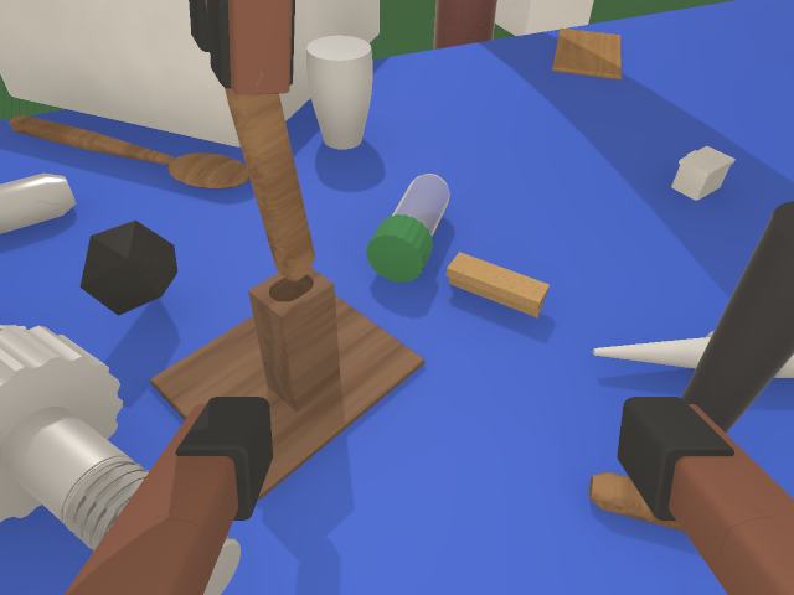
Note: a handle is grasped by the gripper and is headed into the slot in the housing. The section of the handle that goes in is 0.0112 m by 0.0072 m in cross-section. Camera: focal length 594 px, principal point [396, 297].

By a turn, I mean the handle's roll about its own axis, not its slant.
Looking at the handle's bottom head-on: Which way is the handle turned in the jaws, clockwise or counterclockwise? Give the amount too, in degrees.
22.9 degrees clockwise
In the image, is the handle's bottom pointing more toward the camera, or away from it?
Away
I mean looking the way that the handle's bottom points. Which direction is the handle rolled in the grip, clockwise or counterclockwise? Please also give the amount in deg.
22.9 degrees counterclockwise
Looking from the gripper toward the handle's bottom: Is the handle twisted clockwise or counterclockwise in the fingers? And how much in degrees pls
22.9 degrees counterclockwise
